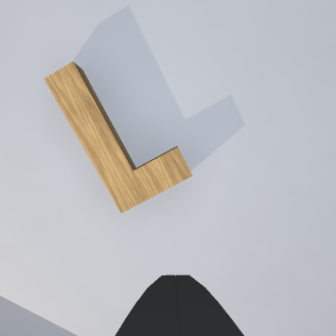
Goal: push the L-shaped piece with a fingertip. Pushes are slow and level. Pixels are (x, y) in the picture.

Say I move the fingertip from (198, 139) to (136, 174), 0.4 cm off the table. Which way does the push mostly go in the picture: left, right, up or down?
left

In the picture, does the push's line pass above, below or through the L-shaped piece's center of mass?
Below it

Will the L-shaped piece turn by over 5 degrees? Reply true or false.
true
